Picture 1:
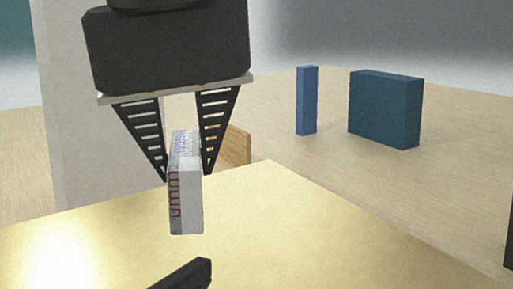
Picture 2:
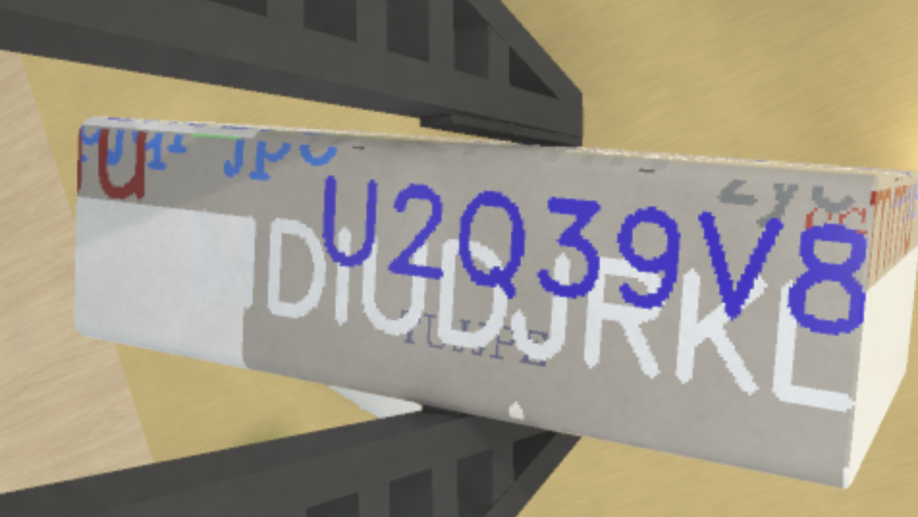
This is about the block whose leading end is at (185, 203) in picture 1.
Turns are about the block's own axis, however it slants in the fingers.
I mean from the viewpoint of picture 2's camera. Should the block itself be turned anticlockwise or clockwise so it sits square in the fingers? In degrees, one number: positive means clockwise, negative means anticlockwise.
5
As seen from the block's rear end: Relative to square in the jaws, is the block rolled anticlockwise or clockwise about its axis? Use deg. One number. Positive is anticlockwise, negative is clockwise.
5
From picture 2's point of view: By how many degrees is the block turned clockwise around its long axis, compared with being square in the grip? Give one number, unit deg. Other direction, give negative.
-5
